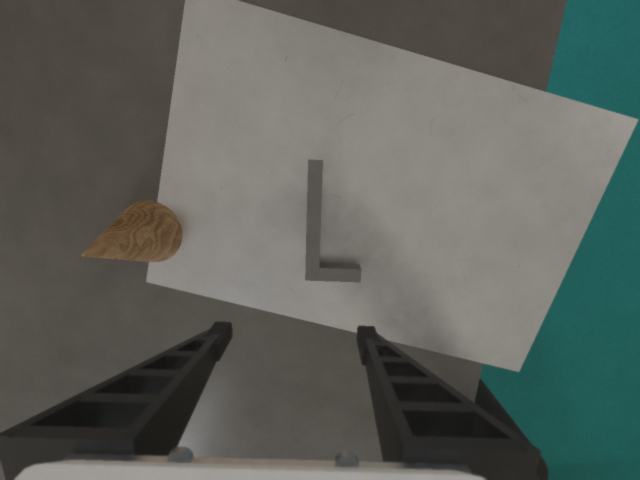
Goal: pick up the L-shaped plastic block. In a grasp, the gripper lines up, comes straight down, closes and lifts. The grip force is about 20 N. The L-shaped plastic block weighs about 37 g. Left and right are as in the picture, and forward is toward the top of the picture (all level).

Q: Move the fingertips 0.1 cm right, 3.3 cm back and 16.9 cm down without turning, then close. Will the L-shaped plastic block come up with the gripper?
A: No.

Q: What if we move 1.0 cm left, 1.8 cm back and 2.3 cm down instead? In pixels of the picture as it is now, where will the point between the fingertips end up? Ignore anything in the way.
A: [281, 340]

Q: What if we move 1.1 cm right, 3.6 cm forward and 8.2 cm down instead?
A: [319, 223]

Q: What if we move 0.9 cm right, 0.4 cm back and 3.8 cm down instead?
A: [316, 304]

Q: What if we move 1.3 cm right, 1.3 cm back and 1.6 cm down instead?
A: [322, 338]

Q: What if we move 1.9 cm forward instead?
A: [293, 292]

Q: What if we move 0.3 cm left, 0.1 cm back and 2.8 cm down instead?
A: [294, 306]

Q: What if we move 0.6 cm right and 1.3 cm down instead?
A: [309, 317]

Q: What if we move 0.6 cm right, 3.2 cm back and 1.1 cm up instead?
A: [306, 409]
